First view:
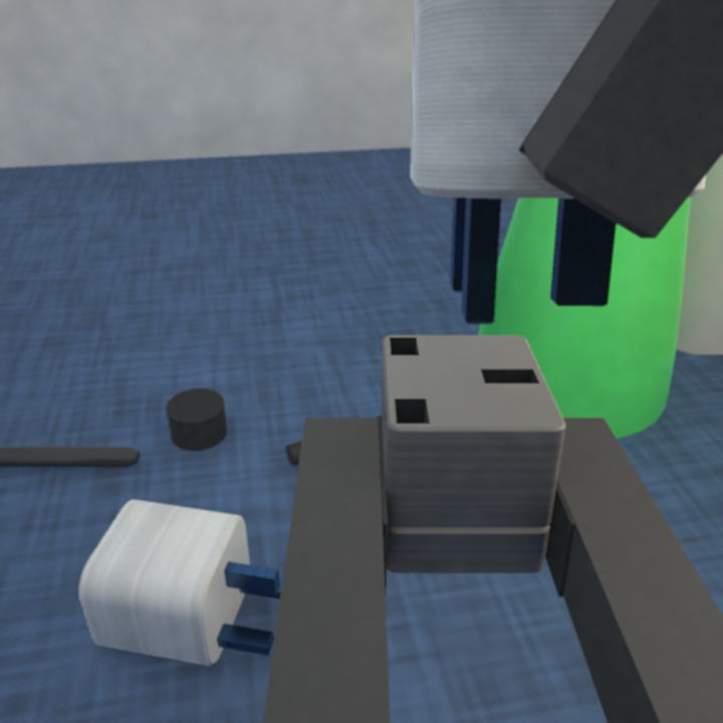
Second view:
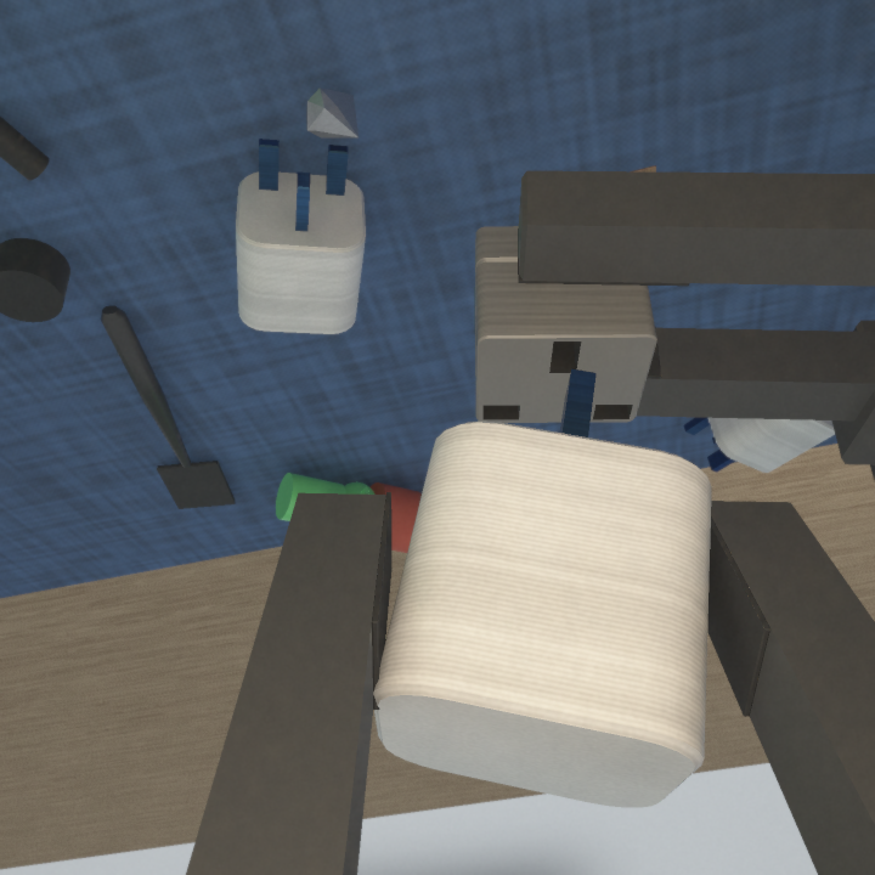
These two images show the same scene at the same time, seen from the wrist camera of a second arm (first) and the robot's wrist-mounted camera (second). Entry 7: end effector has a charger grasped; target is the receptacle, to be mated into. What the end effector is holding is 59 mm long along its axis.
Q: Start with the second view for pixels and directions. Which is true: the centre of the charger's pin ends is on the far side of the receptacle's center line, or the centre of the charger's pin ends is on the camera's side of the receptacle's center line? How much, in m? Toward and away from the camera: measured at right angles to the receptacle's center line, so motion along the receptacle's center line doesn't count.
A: camera's side, 0.0092 m
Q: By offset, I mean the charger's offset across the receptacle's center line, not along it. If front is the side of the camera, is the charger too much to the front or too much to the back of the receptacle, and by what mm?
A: Too much to the front, 9.2 mm.
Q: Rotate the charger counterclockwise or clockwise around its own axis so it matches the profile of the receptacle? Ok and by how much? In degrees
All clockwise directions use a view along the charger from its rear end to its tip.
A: counterclockwise, 2°
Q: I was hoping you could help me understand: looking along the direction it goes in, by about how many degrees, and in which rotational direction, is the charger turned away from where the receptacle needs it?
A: 2° clockwise
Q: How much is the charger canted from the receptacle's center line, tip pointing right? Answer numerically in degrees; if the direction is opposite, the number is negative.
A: 11
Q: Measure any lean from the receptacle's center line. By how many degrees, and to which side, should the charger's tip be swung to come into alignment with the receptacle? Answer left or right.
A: 11 degrees, left
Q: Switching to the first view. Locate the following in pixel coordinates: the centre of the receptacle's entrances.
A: [464, 375]
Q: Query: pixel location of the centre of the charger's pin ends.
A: [529, 303]
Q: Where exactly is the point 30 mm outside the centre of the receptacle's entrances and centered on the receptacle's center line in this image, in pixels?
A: [478, 197]
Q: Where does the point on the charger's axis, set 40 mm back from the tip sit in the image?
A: [550, 25]
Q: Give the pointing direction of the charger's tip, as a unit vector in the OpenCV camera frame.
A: [0.00, 0.96, 0.30]
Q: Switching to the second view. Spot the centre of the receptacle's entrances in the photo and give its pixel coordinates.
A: [561, 383]
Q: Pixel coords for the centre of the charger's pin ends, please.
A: [573, 410]
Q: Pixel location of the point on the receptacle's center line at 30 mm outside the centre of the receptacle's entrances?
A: [573, 522]
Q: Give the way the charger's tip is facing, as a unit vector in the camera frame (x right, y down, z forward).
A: [0.20, -0.81, 0.55]
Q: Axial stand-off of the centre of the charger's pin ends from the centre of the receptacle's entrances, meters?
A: 0.0132 m
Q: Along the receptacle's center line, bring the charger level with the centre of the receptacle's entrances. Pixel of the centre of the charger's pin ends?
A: [568, 351]
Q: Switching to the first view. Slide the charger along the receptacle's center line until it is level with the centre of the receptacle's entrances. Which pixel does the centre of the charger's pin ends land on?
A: [521, 377]
